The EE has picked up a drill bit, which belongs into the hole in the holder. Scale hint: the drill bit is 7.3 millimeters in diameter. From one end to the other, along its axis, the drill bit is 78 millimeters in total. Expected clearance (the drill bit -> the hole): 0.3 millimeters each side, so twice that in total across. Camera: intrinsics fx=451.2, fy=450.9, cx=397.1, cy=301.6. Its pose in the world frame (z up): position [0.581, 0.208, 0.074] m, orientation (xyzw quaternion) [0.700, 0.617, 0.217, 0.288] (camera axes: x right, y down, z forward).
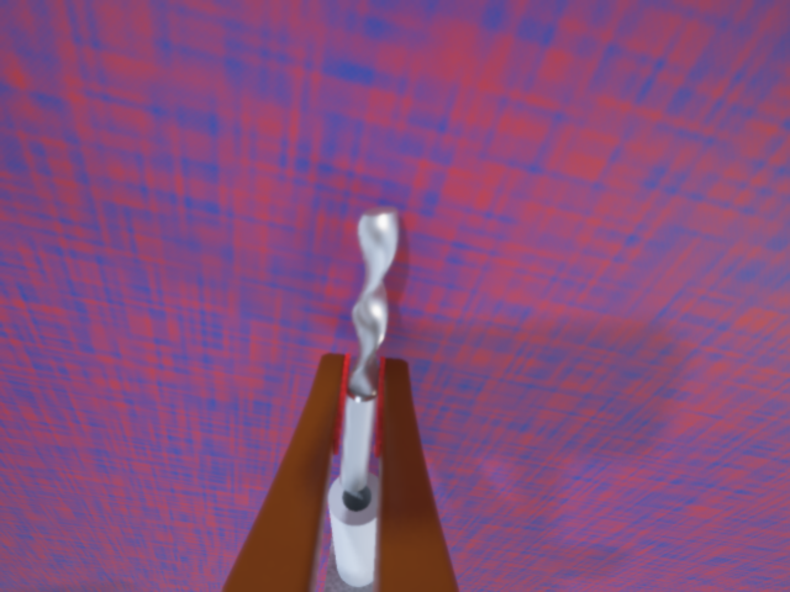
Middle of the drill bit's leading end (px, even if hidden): (352, 481)
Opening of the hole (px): (356, 496)
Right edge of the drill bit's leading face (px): (363, 481)
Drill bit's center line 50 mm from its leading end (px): (367, 336)
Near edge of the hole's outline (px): (357, 511)
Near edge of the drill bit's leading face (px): (353, 491)
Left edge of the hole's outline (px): (342, 497)
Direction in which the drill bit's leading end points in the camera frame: [-0.12, 0.83, 0.55]
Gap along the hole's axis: 1.4 mm
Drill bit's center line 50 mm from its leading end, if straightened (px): (347, 360)
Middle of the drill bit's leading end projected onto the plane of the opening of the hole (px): (353, 484)
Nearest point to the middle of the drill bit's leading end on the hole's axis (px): (356, 494)

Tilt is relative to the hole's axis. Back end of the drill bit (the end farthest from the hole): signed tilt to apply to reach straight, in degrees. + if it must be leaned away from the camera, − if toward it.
-8°

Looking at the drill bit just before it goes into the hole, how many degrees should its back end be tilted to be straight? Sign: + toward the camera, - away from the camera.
+8°

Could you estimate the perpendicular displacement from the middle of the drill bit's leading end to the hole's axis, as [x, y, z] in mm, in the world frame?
[0.3, 1.4, 3.4]

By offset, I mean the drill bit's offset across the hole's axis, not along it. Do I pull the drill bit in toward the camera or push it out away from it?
Pull it in toward the camera, 3.6 mm.

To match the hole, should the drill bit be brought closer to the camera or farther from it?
Closer

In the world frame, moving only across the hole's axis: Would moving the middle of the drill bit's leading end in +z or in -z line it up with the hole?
+z

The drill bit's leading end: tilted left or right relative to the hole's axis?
Left

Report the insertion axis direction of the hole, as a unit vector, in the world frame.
[0.98, -0.19, 0.00]
